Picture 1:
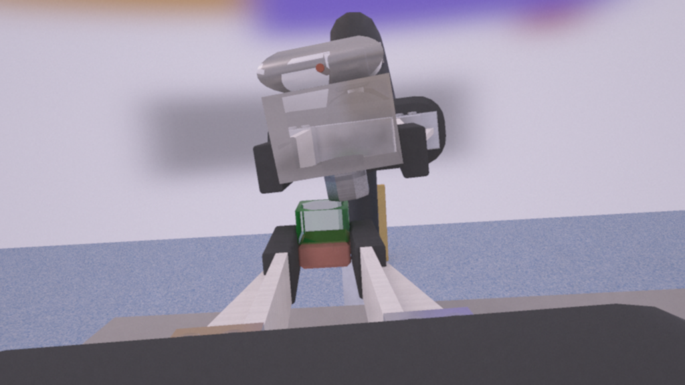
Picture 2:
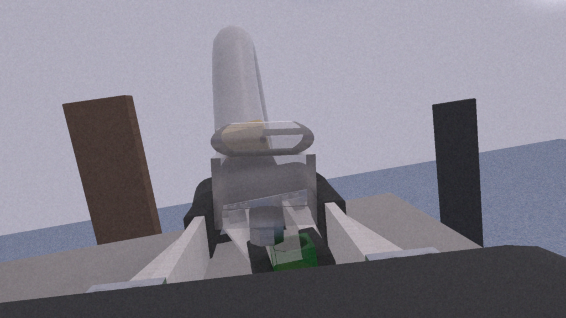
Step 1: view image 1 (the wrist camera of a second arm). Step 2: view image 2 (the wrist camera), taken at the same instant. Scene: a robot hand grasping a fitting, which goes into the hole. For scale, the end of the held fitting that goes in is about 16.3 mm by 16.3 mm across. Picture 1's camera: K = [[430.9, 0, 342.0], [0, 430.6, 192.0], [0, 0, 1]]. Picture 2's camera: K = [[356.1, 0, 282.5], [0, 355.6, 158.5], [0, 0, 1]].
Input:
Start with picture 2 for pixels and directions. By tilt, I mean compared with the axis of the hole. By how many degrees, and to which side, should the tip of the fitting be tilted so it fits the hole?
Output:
7° to the right

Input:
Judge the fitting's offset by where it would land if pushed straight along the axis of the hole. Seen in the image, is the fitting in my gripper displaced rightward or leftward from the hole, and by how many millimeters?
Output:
Leftward, 11.1 mm

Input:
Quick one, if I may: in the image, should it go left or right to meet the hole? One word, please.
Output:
right

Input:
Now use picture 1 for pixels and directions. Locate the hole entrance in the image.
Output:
(322,204)

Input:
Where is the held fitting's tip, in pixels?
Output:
(349,196)

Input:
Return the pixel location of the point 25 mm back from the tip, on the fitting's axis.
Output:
(338,134)

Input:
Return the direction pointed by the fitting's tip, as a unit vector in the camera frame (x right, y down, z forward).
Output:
[0.18, 0.96, 0.20]

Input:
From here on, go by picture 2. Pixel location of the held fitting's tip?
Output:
(267,240)

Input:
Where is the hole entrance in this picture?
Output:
(290,243)

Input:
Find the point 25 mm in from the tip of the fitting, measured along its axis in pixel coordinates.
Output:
(264,190)

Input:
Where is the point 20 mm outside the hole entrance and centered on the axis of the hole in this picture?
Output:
(284,204)

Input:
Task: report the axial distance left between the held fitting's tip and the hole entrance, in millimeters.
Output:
3.2

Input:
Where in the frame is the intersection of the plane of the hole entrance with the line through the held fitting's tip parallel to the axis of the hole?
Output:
(268,246)

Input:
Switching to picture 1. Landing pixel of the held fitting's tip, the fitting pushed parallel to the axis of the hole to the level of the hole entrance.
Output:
(349,203)

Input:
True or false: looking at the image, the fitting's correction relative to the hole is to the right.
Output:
False

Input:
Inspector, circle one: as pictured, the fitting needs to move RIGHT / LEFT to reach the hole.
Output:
Left
